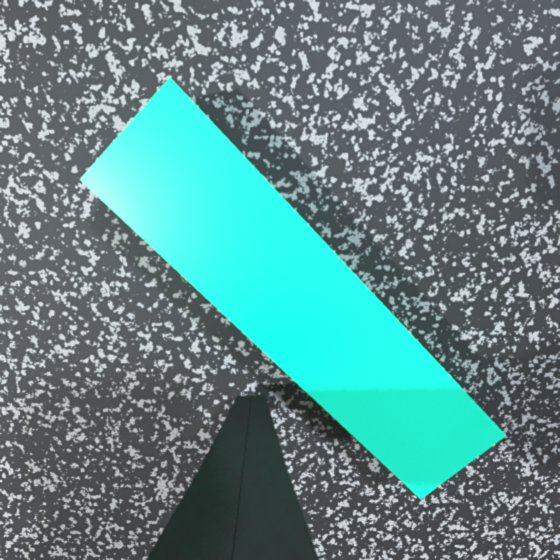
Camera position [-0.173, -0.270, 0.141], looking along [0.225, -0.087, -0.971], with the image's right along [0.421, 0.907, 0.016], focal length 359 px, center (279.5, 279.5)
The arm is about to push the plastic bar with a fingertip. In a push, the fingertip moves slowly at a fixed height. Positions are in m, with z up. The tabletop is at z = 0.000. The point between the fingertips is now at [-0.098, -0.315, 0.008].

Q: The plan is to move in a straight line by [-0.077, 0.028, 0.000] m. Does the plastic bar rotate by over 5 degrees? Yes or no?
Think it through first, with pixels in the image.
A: The push goes from [251, 405] to [228, 208].
In the image, it goes mostly up.
The center of mass is at [310, 309]. Projected to the push's height, it's at [309, 305].
The push's line passes left of the center of mass.
Pushing up, left of the center of mass, turns it clockwise.
Answer: Yes

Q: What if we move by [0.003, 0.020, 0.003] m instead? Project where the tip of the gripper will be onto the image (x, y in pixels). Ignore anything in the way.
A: [297, 397]

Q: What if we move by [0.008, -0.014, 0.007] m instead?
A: [228, 442]

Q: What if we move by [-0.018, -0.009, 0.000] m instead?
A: [213, 378]
